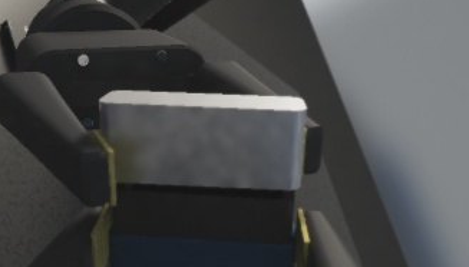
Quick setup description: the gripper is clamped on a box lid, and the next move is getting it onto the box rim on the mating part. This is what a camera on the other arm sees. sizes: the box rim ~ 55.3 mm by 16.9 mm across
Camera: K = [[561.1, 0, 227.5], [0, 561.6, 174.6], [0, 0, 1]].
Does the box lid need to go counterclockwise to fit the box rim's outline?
No

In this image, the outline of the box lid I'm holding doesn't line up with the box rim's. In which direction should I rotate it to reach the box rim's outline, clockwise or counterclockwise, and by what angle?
Clockwise, 2°.

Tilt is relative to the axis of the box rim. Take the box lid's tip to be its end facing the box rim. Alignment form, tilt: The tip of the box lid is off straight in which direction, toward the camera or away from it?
The tip is off straight by 2° toward the camera.

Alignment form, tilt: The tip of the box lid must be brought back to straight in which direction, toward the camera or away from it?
The tip must be brought back 2° away from the camera.

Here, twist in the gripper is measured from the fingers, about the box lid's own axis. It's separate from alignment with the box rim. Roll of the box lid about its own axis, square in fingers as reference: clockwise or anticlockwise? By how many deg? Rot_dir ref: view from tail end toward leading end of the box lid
Clockwise, 27°

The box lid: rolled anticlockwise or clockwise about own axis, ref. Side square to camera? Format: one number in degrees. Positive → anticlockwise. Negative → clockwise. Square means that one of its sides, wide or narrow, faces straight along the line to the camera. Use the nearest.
-5

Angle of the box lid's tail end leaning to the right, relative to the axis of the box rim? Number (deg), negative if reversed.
0

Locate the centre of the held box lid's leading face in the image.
[202, 176]

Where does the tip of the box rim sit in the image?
[204, 184]

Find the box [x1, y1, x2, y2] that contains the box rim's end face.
[109, 170, 295, 201]

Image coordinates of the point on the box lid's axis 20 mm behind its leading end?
[203, 111]

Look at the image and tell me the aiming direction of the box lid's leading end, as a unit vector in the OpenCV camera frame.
[-0.03, 0.95, 0.31]

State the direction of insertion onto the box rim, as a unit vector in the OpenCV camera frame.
[-0.03, 0.94, 0.35]

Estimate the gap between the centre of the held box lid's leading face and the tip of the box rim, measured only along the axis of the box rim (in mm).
3.5 mm

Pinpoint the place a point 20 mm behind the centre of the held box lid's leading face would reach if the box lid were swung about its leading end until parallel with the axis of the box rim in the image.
[203, 111]

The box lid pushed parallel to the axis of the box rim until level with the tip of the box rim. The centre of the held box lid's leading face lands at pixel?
[202, 186]
